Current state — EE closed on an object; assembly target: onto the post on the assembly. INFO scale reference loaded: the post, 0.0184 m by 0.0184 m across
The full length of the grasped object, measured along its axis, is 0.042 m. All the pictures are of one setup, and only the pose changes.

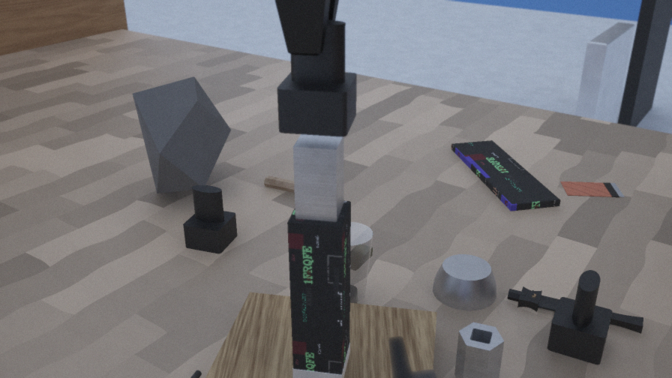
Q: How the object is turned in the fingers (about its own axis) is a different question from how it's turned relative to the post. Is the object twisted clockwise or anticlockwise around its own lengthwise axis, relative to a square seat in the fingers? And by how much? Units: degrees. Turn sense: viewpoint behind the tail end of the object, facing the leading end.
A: 0 deg
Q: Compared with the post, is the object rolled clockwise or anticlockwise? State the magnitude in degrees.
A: 0 deg
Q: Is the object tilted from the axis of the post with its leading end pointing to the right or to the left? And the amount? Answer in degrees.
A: 0 deg
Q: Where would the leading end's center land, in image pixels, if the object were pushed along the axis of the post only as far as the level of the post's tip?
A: (319, 140)
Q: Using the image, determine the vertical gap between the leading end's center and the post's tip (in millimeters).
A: 7.6

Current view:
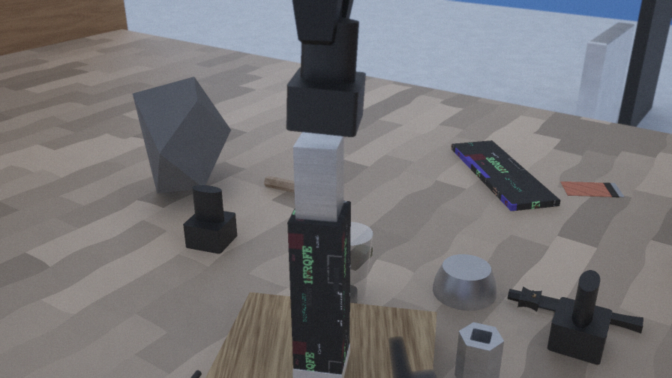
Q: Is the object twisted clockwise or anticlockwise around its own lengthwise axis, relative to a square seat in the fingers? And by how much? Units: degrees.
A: 3 deg anticlockwise
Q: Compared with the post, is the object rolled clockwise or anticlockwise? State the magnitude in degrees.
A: 2 deg anticlockwise
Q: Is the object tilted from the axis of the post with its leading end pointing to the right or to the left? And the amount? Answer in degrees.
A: 3 deg left
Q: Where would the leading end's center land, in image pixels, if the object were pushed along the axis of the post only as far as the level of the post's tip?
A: (326, 143)
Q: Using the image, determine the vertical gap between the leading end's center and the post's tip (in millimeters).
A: 9.5

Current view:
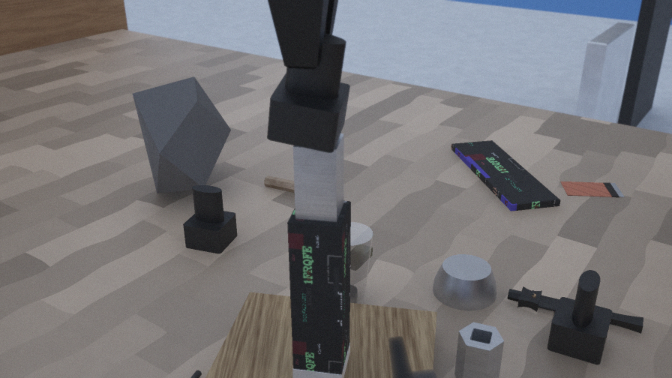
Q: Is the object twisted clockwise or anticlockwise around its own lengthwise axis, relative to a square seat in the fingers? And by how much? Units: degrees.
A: 1 deg anticlockwise
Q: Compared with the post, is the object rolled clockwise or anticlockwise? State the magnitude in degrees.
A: 0 deg
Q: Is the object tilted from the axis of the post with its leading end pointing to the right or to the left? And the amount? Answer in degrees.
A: 7 deg left
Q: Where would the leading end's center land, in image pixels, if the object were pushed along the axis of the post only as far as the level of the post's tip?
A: (307, 139)
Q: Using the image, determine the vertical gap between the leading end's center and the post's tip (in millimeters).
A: 3.8

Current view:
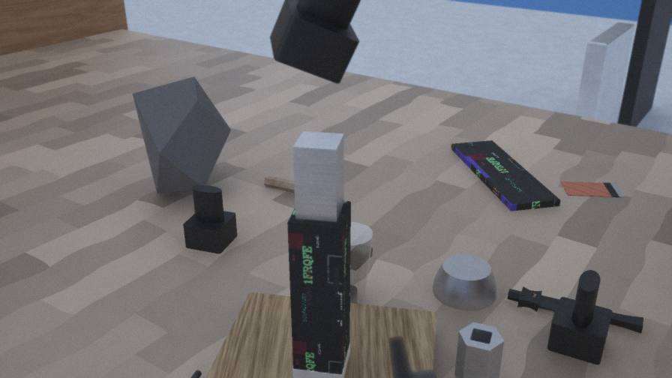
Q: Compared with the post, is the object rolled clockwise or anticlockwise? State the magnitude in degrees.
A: 20 deg anticlockwise
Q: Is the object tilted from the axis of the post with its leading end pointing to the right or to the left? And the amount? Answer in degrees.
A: 24 deg left
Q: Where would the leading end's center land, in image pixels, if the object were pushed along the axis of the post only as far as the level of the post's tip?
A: (305, 139)
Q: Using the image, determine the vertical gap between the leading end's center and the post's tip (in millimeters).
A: 34.4

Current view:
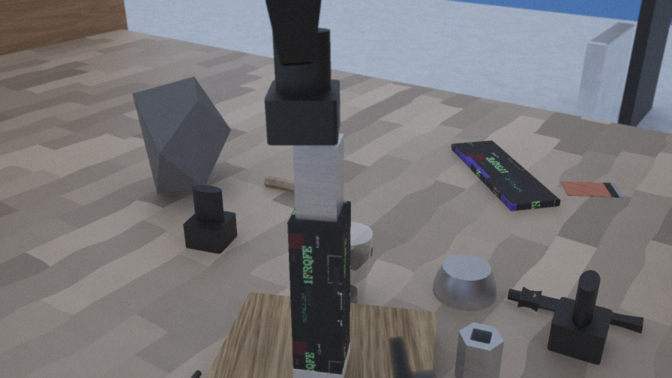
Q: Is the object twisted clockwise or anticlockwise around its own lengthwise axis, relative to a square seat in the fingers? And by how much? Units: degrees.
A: 10 deg clockwise
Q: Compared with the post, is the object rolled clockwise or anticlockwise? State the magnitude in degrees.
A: 8 deg anticlockwise
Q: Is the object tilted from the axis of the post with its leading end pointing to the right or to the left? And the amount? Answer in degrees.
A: 1 deg right
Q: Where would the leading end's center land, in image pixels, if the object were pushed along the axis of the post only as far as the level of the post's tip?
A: (305, 146)
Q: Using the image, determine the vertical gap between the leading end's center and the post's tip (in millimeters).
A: 5.9

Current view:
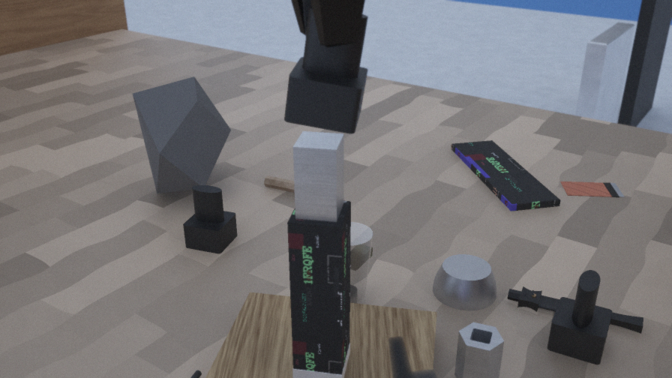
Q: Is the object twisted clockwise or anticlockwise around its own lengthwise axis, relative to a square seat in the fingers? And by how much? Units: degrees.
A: 29 deg clockwise
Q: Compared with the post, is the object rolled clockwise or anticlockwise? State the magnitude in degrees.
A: 3 deg anticlockwise
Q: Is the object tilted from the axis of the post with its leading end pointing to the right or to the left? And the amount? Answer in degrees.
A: 8 deg left
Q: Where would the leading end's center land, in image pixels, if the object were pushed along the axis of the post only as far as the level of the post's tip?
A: (324, 147)
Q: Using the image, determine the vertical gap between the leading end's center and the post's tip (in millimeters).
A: 13.7
